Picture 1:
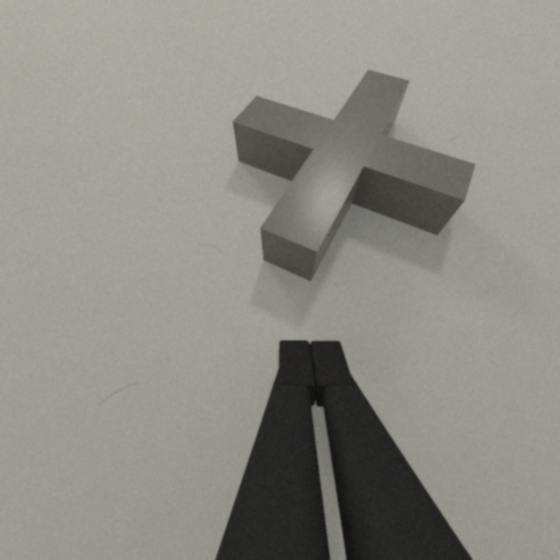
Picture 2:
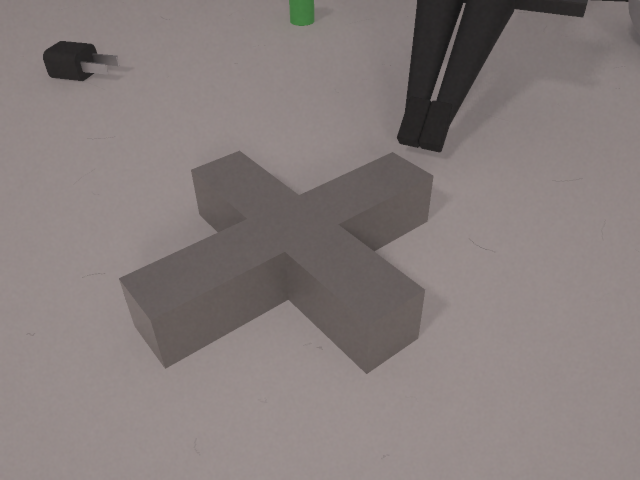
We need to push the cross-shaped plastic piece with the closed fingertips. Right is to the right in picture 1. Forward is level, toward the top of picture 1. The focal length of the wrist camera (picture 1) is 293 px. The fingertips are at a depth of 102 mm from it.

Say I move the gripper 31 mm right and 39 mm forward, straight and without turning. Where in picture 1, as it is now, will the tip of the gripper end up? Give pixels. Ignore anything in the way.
[380, 255]

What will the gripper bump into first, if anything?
Nothing

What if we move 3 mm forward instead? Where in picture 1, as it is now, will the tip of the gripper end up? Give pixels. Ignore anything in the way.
[308, 340]

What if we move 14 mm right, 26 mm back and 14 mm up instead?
[369, 435]
